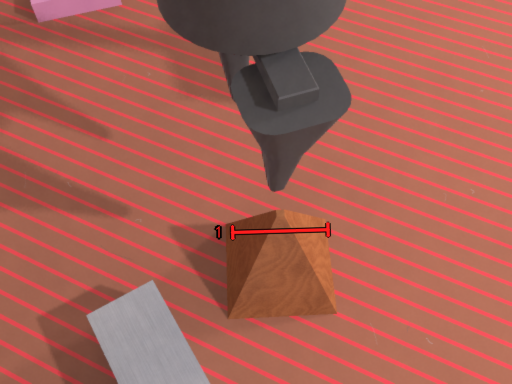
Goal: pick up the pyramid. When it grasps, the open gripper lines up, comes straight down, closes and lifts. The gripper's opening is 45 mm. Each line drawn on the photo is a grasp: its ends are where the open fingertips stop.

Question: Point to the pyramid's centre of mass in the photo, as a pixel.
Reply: (279, 254)

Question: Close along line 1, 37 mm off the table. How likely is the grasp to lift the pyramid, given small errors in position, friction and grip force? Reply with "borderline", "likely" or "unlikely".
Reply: likely
